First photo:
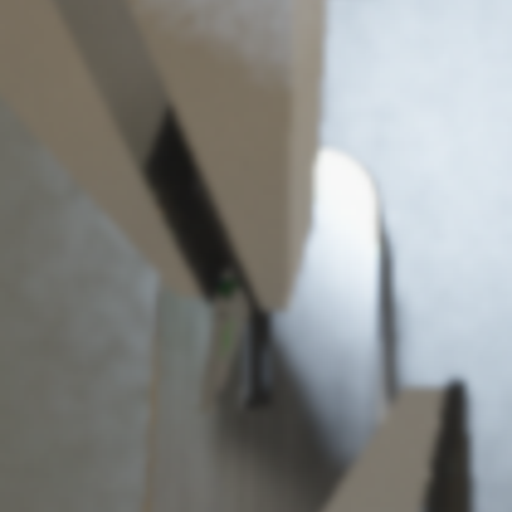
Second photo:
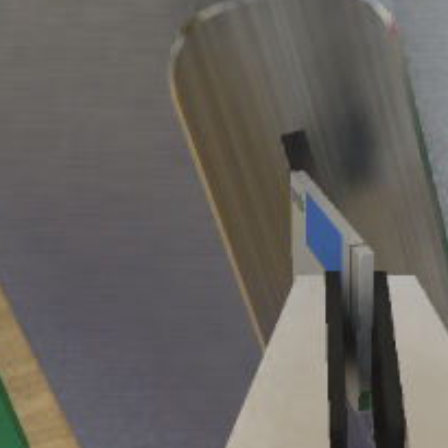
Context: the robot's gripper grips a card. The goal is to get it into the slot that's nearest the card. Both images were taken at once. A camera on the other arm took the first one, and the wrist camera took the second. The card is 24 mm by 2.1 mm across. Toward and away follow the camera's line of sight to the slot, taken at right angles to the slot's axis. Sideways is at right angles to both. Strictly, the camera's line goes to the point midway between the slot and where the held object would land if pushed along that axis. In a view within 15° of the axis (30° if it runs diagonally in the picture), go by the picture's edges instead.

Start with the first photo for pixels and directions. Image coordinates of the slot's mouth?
[258, 332]

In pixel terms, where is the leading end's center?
[229, 346]

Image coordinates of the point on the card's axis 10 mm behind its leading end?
[235, 313]

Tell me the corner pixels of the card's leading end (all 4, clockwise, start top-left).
[245, 281], [258, 285], [211, 415], [197, 411]

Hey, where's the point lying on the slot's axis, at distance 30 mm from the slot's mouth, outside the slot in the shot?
[212, 225]

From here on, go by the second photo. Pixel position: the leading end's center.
[298, 241]

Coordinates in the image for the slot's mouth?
[314, 205]

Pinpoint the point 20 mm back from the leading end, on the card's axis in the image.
[337, 297]

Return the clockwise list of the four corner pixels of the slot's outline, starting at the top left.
[280, 137], [304, 131], [345, 269], [323, 274]

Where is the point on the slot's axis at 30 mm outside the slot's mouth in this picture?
[314, 308]

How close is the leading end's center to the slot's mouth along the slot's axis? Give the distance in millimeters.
3.2 mm

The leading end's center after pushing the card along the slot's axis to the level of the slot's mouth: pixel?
[298, 231]

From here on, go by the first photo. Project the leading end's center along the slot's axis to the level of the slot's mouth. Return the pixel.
[233, 356]

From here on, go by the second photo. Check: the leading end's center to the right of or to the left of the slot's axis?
Left

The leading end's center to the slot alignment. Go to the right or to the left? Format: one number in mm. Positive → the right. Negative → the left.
2.5

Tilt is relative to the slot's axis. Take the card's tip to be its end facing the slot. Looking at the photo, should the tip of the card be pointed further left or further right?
It should be pointed further right.

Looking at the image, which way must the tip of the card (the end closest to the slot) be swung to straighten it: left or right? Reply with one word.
right

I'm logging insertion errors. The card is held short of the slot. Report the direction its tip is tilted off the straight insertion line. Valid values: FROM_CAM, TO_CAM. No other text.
FROM_CAM

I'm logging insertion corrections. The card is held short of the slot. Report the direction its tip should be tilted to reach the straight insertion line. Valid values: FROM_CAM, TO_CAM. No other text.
TO_CAM

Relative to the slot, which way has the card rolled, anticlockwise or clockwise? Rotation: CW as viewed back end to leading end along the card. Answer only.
Clockwise

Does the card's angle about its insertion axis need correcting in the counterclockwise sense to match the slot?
Yes.

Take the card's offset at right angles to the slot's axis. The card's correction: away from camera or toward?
Toward the camera.

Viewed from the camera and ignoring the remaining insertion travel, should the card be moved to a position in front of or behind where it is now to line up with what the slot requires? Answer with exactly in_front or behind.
in_front

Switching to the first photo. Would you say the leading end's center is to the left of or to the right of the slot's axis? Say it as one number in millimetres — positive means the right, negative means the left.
-4.9

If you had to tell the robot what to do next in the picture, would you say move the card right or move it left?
I'd say move it right.
